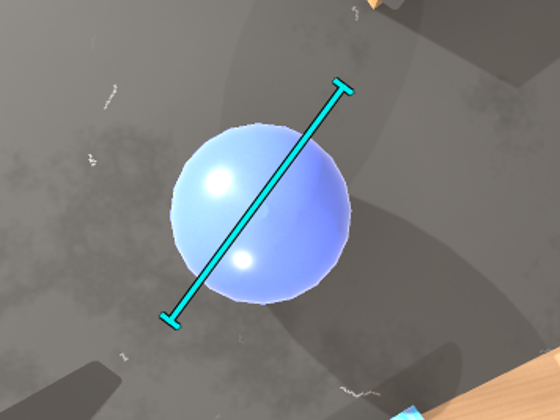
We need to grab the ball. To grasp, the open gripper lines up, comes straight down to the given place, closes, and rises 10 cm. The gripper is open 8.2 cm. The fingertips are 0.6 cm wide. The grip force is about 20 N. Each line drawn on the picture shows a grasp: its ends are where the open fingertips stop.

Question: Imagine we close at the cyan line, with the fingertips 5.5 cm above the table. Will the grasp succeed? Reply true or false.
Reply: false
